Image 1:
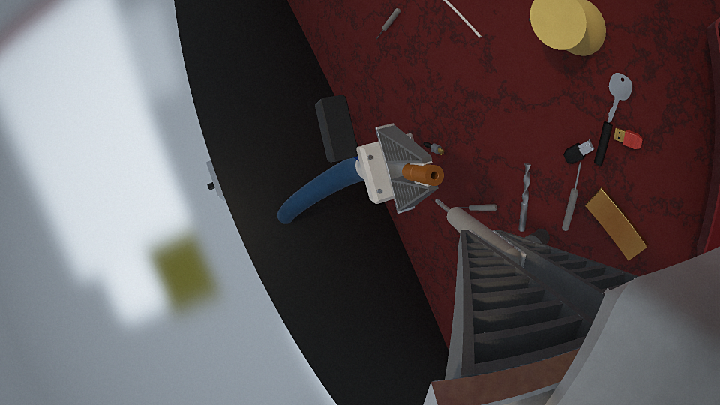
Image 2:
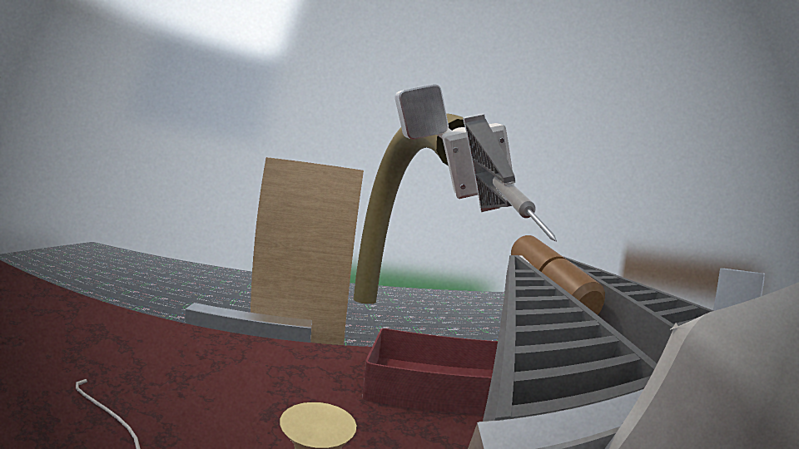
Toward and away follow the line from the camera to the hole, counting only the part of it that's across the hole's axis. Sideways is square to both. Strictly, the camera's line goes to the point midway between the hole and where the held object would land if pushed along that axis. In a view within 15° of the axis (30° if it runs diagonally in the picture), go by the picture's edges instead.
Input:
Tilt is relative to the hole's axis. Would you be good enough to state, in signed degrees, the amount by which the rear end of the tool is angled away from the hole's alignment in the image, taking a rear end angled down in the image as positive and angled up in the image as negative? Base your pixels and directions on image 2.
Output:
-9°
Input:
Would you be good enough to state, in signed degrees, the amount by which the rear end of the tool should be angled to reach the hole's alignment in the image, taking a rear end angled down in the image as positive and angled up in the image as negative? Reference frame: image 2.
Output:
+9°
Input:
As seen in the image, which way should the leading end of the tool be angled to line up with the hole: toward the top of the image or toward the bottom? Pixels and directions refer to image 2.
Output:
top
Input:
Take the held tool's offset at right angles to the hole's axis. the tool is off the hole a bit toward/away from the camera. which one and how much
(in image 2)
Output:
away, 11 mm
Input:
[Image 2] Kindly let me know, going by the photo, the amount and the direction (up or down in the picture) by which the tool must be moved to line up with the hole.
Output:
Down, 11 mm
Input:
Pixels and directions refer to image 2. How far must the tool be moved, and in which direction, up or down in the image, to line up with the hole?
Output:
11 mm down
